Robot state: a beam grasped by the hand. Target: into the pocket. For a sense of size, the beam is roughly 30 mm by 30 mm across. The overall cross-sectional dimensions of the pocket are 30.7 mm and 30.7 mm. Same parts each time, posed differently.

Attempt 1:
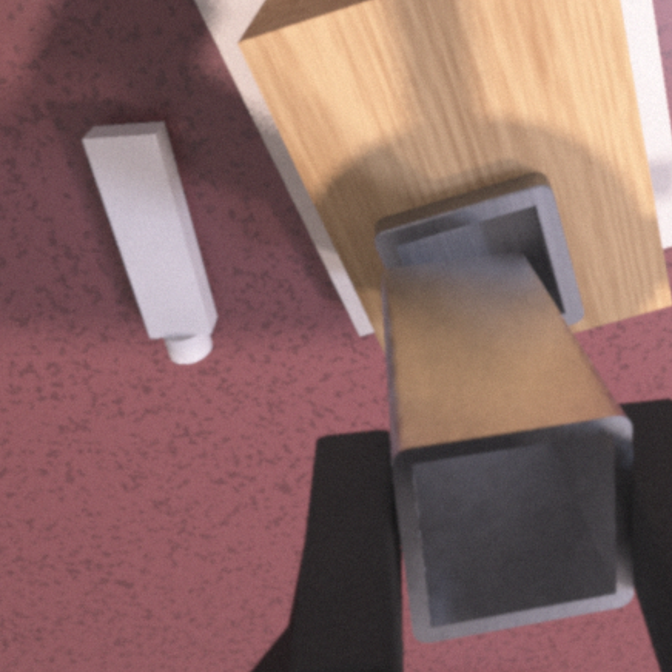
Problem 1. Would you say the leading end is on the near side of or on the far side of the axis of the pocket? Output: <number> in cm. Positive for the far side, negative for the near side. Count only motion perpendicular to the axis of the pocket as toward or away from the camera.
+0.2
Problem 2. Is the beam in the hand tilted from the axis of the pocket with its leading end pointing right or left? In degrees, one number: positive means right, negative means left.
-5
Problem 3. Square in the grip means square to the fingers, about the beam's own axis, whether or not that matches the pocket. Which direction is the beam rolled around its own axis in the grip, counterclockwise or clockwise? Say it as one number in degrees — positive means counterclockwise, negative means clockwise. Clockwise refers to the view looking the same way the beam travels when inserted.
0
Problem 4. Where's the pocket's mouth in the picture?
x=484, y=281
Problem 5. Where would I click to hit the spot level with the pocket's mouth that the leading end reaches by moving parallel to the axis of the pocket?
x=454, y=293

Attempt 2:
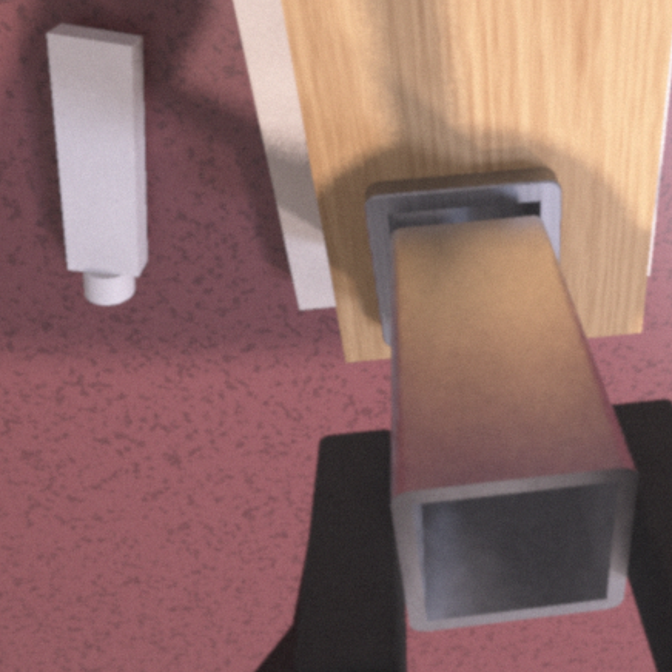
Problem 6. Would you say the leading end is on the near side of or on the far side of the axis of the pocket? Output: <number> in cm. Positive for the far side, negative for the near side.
0.0
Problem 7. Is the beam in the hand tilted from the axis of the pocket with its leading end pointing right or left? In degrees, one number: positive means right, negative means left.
0
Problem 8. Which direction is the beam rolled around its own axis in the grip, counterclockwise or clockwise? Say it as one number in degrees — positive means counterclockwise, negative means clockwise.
0
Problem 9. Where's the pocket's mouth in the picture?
x=468, y=270
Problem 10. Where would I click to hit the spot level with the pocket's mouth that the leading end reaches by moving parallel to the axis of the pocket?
x=468, y=270

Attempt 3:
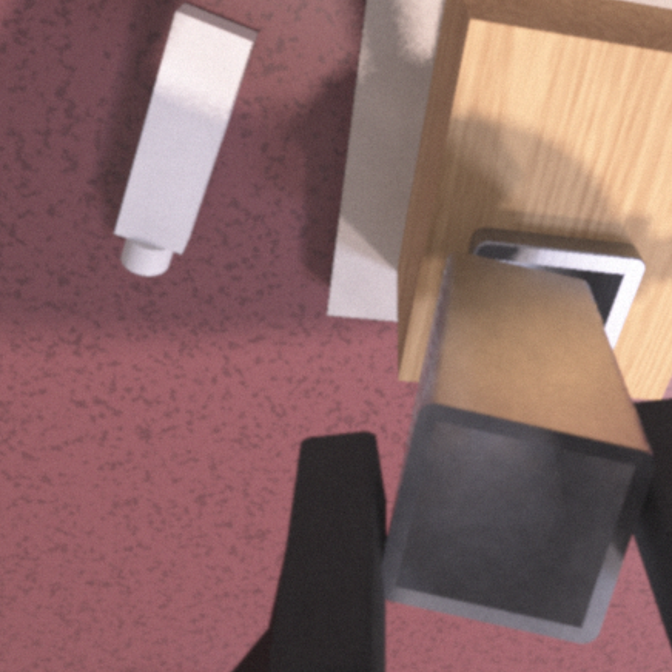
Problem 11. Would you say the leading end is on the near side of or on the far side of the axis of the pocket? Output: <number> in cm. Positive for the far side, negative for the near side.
-1.0
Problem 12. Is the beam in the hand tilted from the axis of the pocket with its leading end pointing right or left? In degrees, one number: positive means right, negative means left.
+4
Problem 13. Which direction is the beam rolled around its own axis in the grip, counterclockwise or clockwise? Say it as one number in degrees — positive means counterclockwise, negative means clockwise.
-17
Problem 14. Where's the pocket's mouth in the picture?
x=543, y=320
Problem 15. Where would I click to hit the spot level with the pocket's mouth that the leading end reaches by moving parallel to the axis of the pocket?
x=496, y=298

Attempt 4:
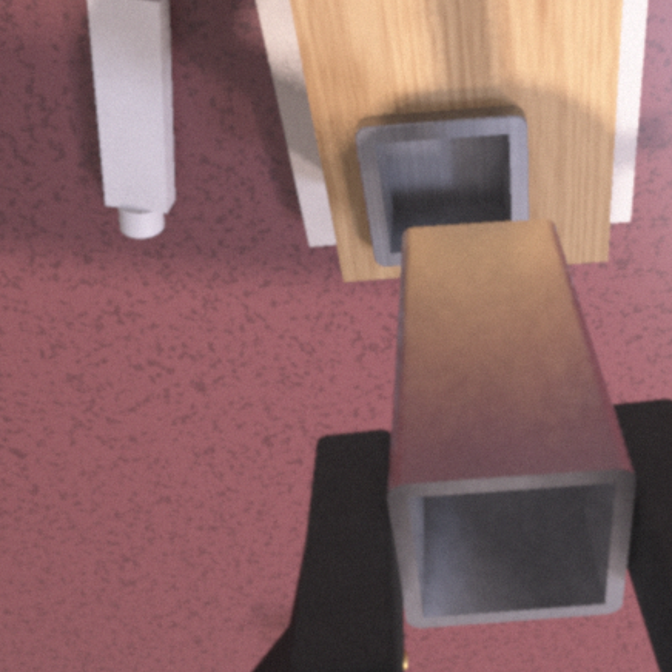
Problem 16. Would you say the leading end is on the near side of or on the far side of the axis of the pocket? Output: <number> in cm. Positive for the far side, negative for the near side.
+0.4
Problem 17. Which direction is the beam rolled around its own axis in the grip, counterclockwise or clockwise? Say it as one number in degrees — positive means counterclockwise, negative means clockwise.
0
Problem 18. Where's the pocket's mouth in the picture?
x=447, y=196
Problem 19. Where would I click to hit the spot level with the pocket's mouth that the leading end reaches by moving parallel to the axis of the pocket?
x=472, y=207

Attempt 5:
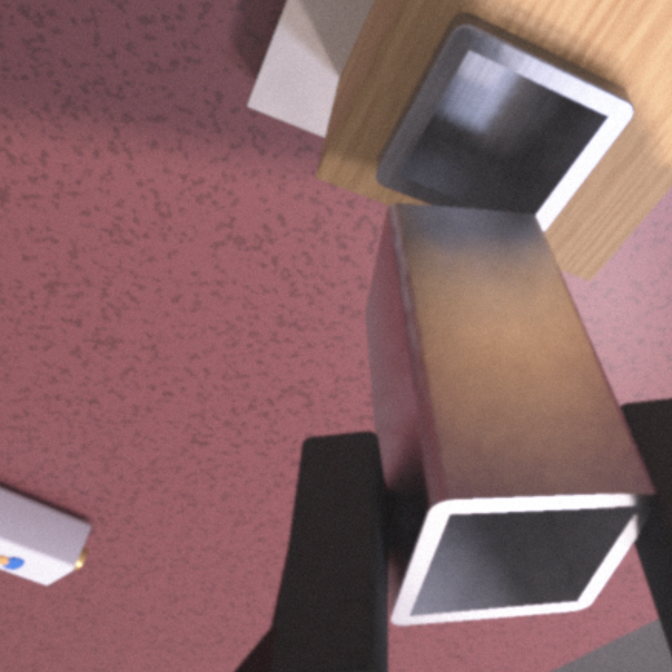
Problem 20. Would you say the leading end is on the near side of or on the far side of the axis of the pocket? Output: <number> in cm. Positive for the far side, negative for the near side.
+1.9
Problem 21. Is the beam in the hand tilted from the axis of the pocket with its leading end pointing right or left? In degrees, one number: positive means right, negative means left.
-8
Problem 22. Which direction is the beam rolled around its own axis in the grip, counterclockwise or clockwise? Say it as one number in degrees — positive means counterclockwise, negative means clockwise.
-16
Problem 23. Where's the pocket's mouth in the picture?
x=501, y=146
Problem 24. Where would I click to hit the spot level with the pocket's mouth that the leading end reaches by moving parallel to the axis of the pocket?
x=448, y=224

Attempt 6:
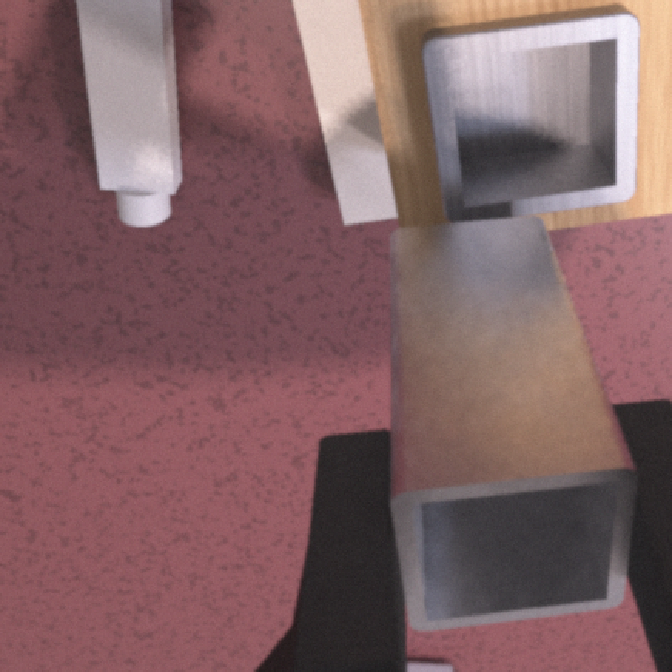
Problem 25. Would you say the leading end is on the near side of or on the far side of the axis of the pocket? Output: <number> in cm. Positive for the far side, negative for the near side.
+2.7
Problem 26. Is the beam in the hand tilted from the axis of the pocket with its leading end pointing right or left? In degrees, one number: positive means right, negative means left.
0
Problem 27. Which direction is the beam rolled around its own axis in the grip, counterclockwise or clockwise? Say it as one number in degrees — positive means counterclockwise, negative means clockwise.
0
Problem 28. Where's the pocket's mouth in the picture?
x=536, y=127
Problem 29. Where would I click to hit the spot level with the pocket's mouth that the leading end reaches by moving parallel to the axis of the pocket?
x=467, y=267

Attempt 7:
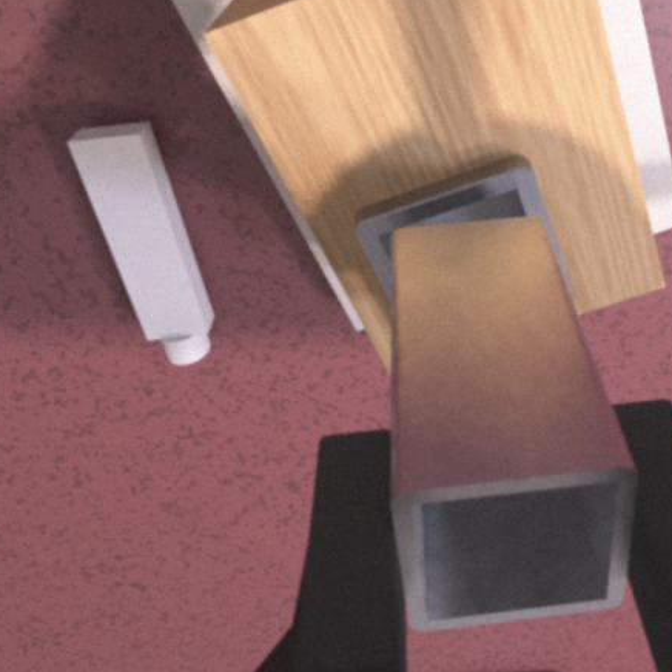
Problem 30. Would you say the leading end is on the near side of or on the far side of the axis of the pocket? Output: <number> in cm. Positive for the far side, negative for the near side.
-0.3
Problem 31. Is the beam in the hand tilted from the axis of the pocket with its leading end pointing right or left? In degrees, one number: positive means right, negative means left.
0
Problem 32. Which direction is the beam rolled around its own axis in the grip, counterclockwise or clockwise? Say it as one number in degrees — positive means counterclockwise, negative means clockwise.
0
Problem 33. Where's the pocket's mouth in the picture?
x=469, y=268
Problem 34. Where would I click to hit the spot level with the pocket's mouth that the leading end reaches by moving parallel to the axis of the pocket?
x=465, y=257

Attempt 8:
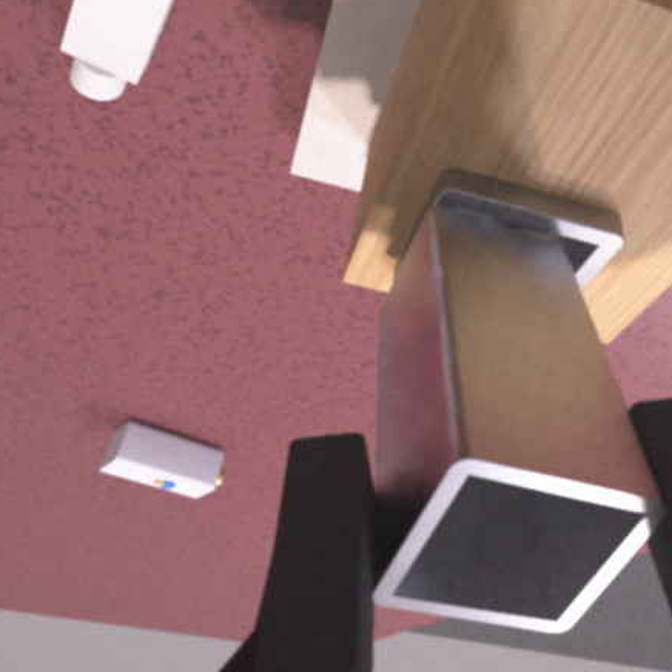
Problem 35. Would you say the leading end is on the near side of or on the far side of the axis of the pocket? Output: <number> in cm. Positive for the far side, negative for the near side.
-0.3
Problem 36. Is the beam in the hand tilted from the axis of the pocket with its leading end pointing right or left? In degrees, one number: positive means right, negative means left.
-8
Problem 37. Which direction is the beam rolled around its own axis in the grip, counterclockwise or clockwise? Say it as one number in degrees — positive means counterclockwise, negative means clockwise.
-27
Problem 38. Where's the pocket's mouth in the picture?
x=501, y=268
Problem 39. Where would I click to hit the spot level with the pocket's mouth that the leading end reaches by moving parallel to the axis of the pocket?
x=472, y=258
